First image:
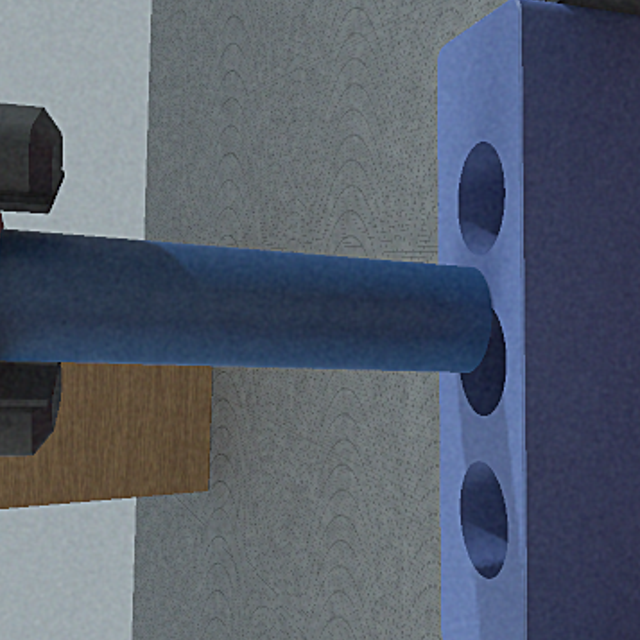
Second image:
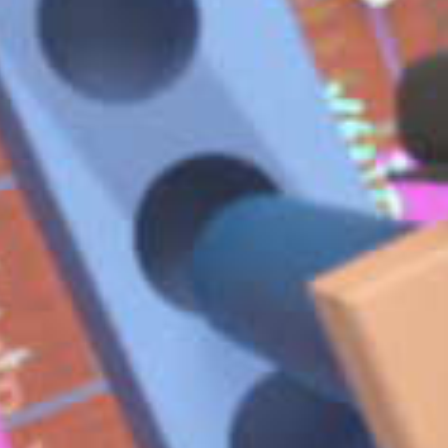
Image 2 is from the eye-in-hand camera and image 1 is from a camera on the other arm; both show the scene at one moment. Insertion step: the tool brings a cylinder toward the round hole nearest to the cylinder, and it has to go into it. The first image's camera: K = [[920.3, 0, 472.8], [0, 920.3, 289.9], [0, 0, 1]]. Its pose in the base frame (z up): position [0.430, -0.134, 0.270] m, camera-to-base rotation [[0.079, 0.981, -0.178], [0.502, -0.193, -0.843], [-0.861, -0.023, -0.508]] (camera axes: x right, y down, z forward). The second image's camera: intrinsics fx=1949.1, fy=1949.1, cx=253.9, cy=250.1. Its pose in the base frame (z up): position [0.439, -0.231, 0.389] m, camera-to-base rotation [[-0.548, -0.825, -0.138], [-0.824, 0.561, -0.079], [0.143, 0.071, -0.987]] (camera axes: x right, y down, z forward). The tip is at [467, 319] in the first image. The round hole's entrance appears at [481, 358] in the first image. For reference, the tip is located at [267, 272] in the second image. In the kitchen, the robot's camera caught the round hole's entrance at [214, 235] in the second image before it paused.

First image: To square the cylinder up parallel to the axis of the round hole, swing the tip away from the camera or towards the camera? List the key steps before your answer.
If it were straight, the cylinder would be seen about 66° from end-on
It's seen about 65° from end-on
Its tail end leans 66 - 65 = 1° towards the camera, so its tip points away from the camera
=> towards
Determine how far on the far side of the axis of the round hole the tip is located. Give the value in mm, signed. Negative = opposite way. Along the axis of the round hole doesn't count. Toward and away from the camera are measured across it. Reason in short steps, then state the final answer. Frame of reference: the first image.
The first image: tip at [467, 319], round hole at [481, 358]
The second image: tip at [267, 272], round hole at [214, 235]
Let g be the gap along the axis, d the offset away from the first image's camera, and s the offset downward in the first image
s ≈ -5.5 mm
In the first image it looks 1.8 mm out along the axis: 0.91 g + 0.42 d + 0.01 s = 1.8
In the second image it looks 5.1 mm out along the axis: 0.21 g + 0.88 d - 0.43 s = 5.1
Solving: g = 0.7 mm, d = 2.9 mm
=> 2.9
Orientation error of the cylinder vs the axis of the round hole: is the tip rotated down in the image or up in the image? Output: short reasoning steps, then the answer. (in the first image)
Tip at [467, 319]
50 mm back along its center line: [88, 299]
If it were straight, that would be at [87, 324]
The difference has a component of 24.9 px up in the image
At about 8.36 px/mm, that's 24.9 / 8.36 = 3.0 mm
Its tail end leans asin(3.0 / 50) = 3° that way, so its tip points down in the image
=> down
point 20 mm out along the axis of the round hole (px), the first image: [342, 362]
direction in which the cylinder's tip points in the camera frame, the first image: [0.90, 0.06, 0.43]
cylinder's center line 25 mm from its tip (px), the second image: [338, 298]
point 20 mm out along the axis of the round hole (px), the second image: [264, 235]
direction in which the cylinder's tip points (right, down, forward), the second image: [-0.23, -0.07, 0.97]
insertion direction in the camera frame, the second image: [-0.23, -0.01, 0.97]
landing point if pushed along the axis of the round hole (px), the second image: [265, 272]
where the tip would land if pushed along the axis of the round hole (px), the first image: [471, 319]
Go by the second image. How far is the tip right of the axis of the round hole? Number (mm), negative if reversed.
5.1
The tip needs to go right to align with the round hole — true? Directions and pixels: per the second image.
no
